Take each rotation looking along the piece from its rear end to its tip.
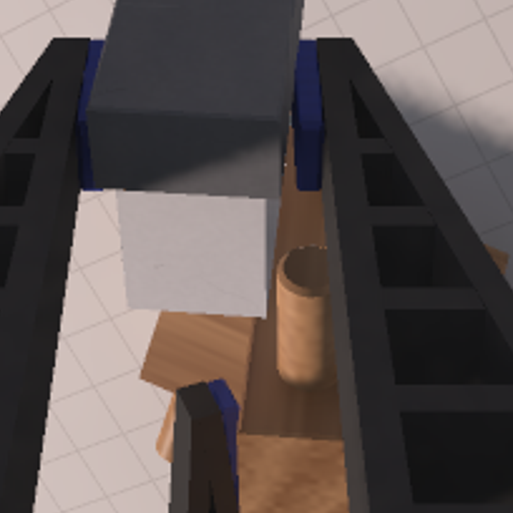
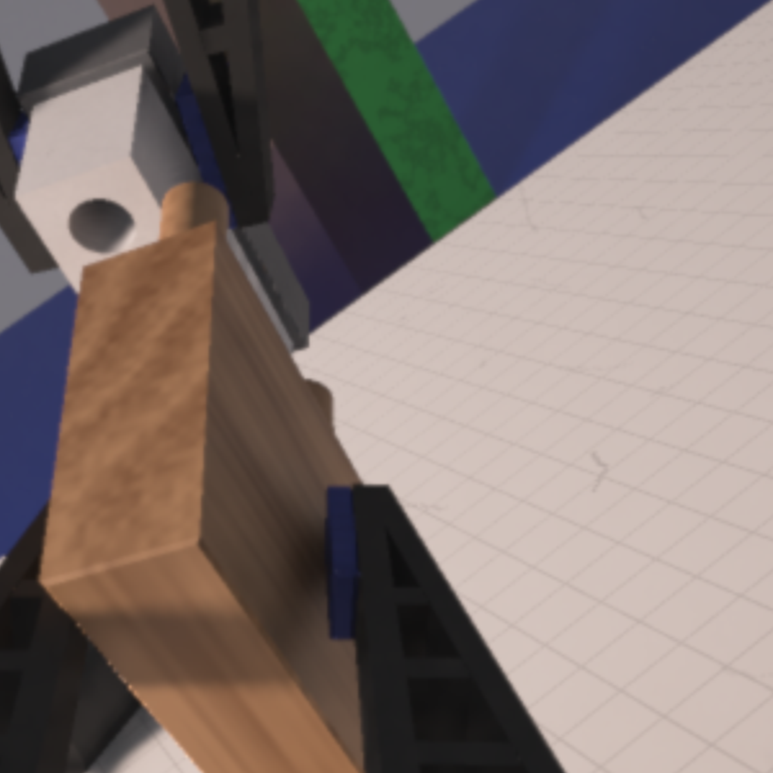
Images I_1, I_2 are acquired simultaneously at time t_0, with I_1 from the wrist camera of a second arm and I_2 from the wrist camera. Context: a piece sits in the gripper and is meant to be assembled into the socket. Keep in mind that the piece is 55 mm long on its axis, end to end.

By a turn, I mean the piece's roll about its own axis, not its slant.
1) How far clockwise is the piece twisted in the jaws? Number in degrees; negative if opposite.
-24

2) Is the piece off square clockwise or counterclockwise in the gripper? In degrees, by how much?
24° counterclockwise
